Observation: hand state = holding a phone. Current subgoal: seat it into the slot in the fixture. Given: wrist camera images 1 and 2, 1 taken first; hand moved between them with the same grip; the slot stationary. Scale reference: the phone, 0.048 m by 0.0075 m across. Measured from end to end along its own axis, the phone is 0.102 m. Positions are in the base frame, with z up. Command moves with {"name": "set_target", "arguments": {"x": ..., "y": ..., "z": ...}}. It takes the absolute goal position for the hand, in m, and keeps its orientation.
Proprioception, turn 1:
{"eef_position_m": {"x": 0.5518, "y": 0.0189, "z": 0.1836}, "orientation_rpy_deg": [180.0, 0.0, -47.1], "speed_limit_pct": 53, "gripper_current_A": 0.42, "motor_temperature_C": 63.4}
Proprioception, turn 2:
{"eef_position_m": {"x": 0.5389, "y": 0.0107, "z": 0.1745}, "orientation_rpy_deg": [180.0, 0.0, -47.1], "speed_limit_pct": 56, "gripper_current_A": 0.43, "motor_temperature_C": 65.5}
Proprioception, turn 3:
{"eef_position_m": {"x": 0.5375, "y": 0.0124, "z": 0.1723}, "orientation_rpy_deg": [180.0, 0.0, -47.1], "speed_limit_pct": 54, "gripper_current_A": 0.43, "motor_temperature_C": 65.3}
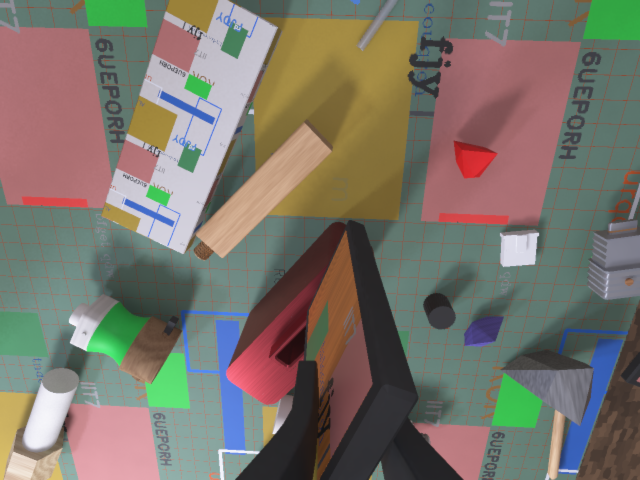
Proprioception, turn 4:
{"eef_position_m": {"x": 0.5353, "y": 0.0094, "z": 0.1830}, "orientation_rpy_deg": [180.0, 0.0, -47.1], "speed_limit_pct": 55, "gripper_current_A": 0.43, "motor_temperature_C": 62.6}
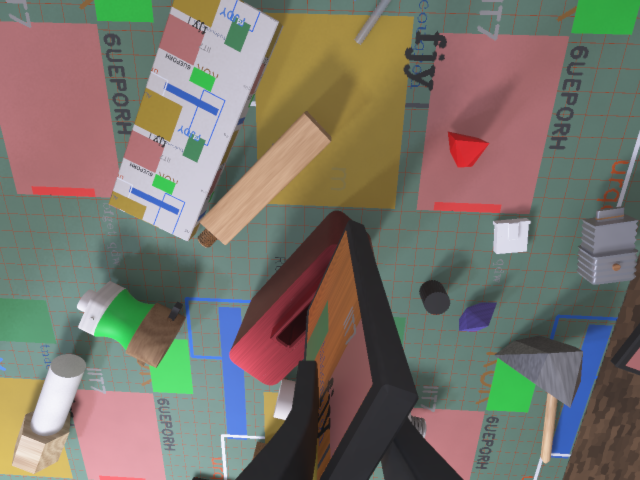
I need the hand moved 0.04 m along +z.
{"name": "set_target", "arguments": {"x": 0.5353, "y": 0.0094, "z": 0.2230}}
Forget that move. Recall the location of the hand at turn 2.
{"x": 0.5389, "y": 0.0107, "z": 0.1745}
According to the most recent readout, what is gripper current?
0.43 A
